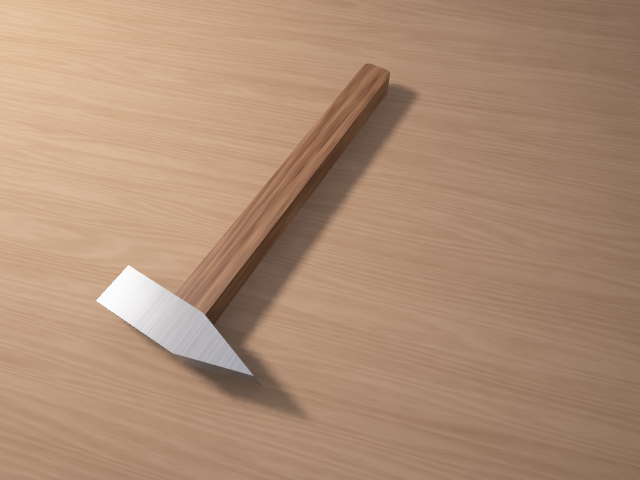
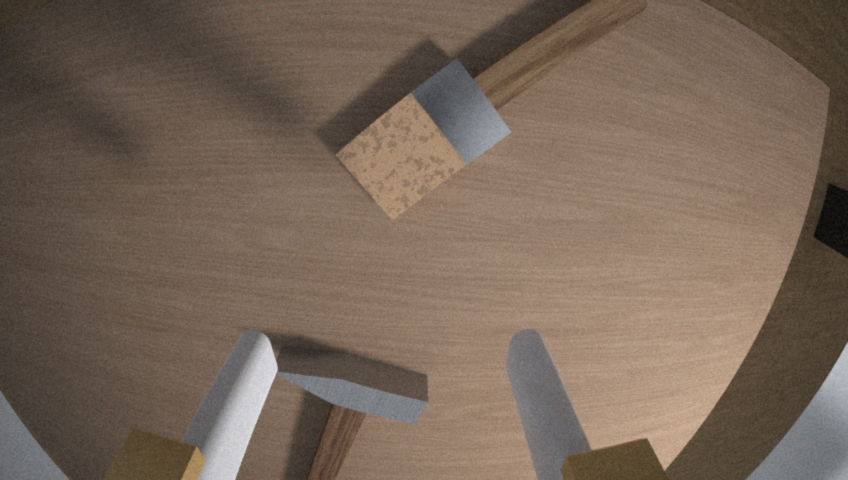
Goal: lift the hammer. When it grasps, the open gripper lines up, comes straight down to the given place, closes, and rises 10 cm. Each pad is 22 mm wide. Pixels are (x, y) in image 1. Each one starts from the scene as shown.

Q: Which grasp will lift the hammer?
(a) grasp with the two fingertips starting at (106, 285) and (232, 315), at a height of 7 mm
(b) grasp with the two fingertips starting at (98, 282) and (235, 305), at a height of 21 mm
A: (a)

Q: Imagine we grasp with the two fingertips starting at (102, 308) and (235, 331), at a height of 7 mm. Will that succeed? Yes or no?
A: Yes

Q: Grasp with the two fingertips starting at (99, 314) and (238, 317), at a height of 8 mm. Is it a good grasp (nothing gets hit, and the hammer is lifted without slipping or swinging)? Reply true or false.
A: true
